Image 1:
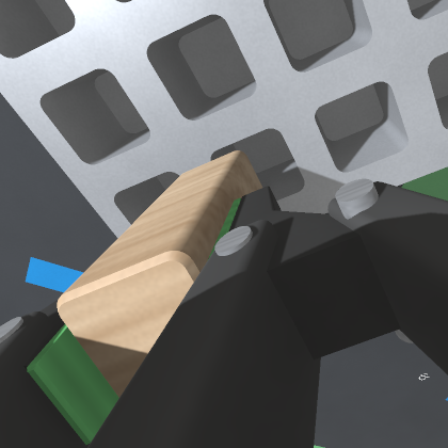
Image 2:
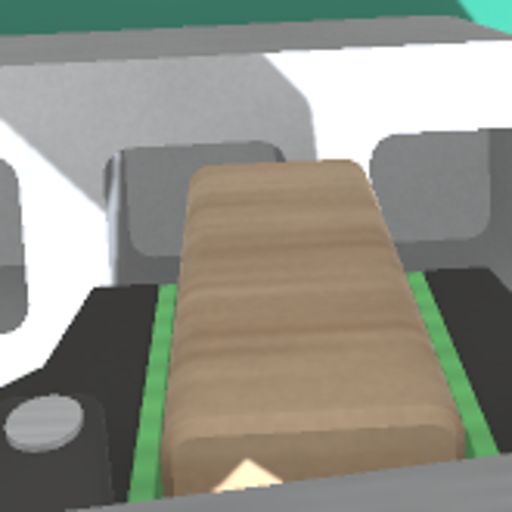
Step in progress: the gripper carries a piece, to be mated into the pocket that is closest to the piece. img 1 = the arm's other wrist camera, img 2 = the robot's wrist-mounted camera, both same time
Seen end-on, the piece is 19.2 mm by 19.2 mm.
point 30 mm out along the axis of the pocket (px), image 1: (244, 250)
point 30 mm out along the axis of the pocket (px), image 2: (193, 352)
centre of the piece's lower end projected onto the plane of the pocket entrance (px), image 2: (277, 228)
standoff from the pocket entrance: 4.3 mm
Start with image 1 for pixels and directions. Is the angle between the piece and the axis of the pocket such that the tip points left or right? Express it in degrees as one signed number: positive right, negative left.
4
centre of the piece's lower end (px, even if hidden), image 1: (226, 192)
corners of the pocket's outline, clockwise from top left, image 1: (205, 154), (277, 124), (308, 188), (241, 214)
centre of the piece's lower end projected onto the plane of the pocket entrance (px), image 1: (229, 184)
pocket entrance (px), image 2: (199, 234)
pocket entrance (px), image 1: (258, 172)
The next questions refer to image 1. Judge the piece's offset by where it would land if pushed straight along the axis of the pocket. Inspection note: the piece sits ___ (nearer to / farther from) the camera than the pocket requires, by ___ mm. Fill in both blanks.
Farther from, 5.8 mm
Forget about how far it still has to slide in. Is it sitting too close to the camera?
No
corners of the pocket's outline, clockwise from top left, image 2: (101, 149), (286, 139), (293, 315), (113, 327)
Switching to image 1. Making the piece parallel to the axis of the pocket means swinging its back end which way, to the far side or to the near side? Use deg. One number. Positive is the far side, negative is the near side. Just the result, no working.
7
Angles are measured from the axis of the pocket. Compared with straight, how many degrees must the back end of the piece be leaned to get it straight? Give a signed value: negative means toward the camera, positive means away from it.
+7°
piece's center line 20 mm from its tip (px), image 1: (204, 234)
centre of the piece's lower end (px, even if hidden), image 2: (280, 241)
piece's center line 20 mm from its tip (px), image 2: (292, 344)
